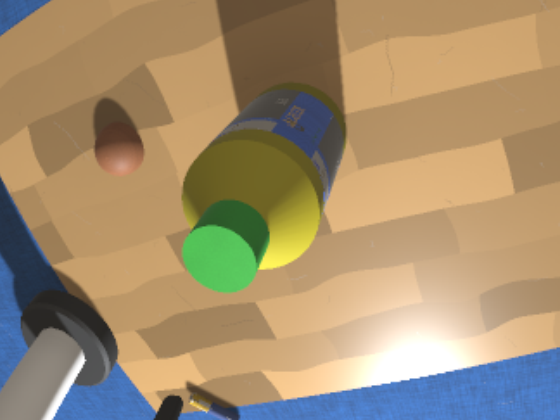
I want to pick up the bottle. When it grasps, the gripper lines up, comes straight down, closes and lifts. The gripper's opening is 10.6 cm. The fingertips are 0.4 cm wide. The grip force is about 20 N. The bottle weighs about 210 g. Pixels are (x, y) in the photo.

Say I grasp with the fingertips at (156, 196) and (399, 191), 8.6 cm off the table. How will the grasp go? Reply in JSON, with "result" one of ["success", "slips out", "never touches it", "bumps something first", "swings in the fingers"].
{"result": "success"}
